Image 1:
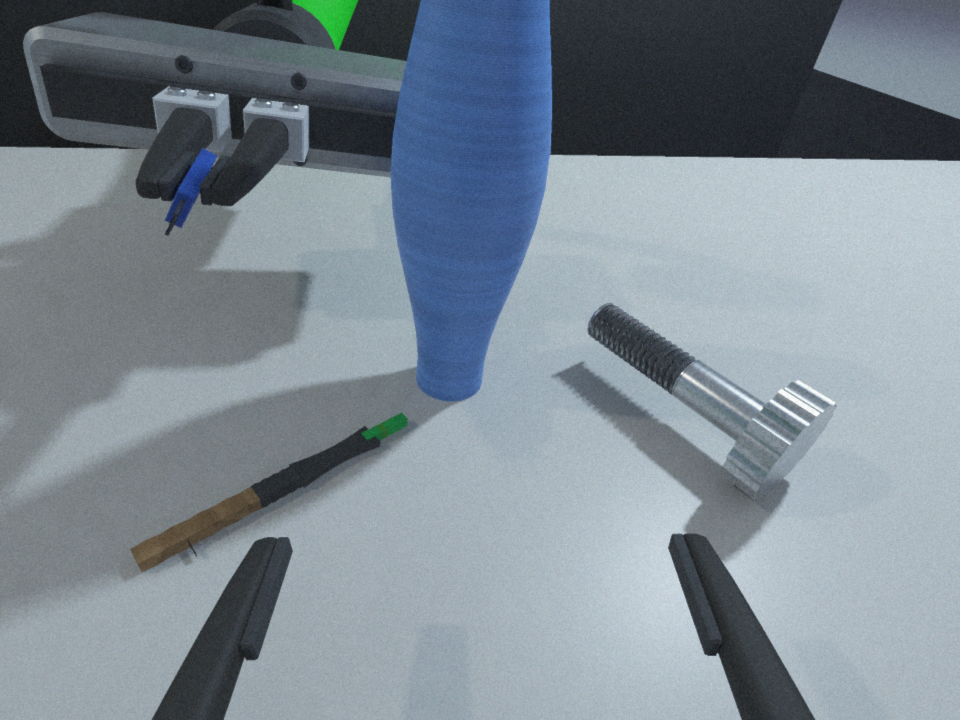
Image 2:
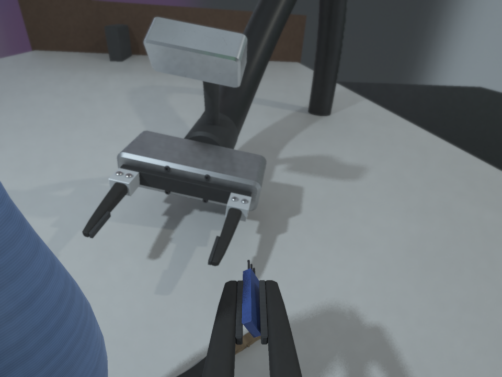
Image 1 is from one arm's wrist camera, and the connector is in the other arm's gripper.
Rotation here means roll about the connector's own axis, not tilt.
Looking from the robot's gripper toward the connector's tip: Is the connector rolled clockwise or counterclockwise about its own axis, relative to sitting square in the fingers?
Counterclockwise
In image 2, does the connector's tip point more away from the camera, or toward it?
Away
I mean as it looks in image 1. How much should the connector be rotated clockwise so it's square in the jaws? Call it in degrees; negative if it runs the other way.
-26
